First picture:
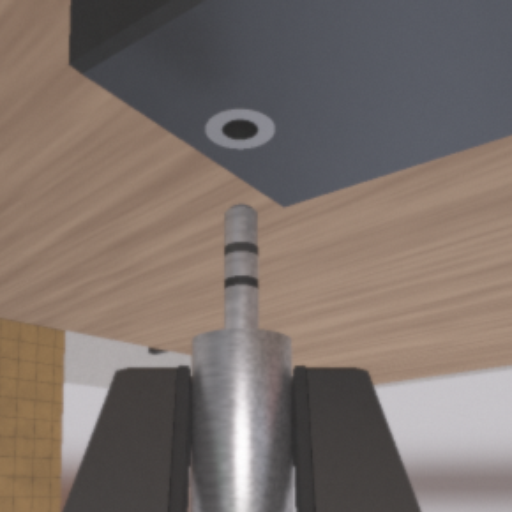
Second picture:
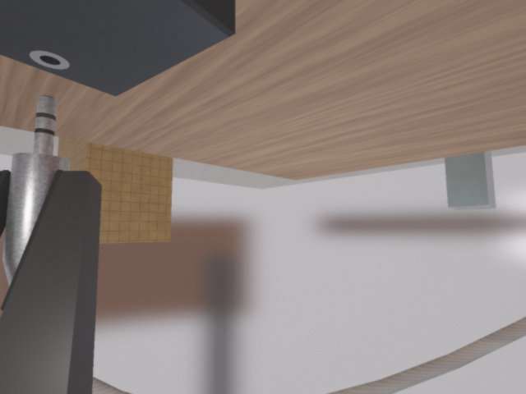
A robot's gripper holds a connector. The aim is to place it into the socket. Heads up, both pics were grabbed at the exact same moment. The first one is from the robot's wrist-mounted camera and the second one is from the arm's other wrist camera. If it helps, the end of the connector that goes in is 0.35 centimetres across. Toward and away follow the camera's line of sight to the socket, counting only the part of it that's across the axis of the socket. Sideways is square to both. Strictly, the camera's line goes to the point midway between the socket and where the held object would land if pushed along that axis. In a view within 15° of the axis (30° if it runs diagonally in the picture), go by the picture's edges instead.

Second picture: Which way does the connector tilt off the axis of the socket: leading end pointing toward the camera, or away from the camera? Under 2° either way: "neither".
neither

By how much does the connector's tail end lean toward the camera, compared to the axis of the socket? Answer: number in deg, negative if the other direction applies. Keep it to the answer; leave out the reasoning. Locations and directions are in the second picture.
0

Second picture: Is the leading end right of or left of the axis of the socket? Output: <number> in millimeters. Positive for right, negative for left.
0
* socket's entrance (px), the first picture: [240, 129]
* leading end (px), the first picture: [241, 209]
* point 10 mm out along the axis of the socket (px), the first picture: [240, 220]
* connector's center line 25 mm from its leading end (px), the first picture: [242, 449]
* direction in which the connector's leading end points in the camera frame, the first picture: [0.00, -0.99, 0.11]
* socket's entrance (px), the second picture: [50, 60]
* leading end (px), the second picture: [47, 97]
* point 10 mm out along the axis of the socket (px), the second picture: [46, 102]
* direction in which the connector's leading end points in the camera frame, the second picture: [0.00, -0.99, 0.11]
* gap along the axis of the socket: 9 mm
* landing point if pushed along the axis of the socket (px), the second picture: [50, 60]
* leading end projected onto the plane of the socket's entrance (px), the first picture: [241, 130]

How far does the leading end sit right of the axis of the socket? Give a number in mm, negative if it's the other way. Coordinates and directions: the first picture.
0
